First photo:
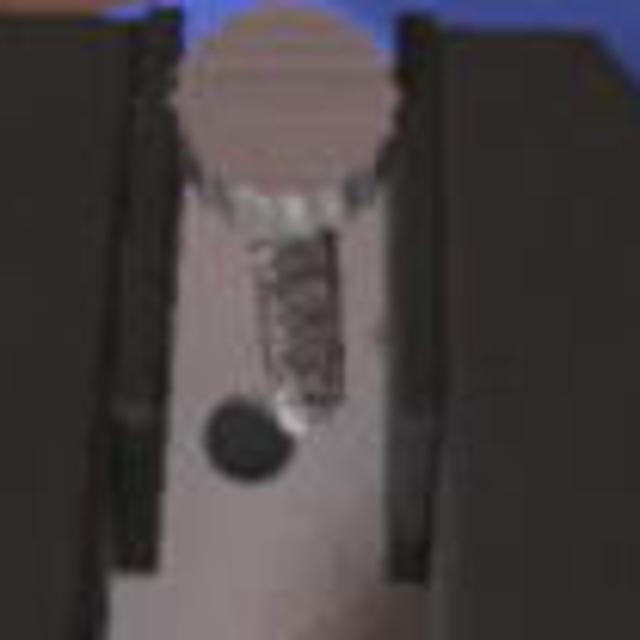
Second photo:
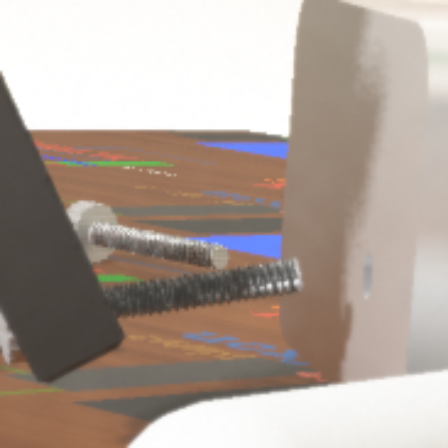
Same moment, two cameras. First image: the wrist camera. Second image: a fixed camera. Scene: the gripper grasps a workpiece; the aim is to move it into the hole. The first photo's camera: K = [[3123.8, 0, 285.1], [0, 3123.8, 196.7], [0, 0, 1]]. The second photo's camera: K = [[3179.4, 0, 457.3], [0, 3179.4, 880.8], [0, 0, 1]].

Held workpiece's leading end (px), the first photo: (307, 399)
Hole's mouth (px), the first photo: (249, 438)
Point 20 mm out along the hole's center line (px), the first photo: (248, 361)
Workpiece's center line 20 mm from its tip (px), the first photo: (294, 231)
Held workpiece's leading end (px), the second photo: (297, 275)
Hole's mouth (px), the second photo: (367, 275)
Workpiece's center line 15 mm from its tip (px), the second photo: (163, 295)
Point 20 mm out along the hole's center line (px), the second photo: (185, 264)
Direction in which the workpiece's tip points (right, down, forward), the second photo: [0.96, -0.19, 0.22]
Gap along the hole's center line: 7.2 mm
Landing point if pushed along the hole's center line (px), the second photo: (362, 279)
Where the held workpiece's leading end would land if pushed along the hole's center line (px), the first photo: (305, 425)
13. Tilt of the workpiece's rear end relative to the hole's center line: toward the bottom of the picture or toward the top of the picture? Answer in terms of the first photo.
Up
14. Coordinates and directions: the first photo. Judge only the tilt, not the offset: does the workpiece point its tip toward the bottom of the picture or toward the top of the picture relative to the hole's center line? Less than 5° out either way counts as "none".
Down
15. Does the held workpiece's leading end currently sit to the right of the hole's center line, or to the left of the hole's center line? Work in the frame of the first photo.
Right
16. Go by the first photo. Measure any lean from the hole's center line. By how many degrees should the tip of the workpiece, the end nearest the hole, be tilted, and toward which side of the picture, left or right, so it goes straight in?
3° to the left
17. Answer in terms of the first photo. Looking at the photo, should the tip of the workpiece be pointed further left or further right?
It should be pointed further left.
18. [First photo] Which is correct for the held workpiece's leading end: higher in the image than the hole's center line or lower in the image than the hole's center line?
Higher
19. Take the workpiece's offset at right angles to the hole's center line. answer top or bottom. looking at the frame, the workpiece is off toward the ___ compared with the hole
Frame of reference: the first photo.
top
